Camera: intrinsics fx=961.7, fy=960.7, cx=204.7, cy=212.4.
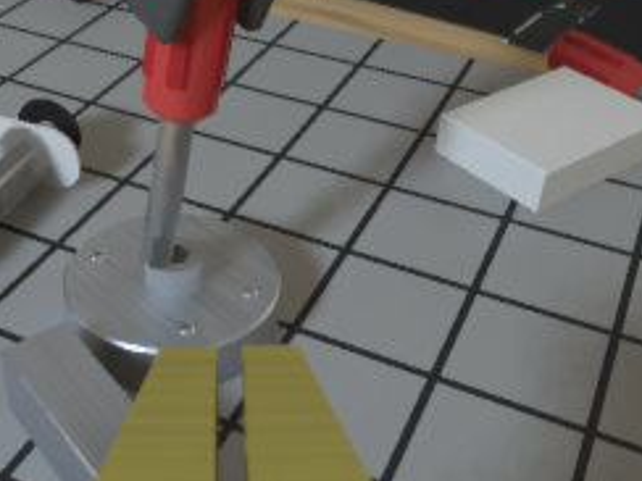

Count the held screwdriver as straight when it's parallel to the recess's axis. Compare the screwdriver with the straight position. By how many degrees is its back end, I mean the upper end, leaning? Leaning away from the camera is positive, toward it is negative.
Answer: +5°

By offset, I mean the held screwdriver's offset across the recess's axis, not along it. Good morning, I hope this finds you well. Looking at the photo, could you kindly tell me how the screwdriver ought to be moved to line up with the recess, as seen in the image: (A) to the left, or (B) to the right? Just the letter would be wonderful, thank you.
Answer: B

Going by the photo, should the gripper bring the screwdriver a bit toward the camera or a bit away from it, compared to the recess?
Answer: A bit away from the camera, 7.5 mm.

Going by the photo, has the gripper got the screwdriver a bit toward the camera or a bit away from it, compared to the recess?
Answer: A bit toward the camera, 7.5 mm.

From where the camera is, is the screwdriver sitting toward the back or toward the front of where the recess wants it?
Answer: front

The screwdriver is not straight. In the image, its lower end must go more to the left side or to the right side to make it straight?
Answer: right
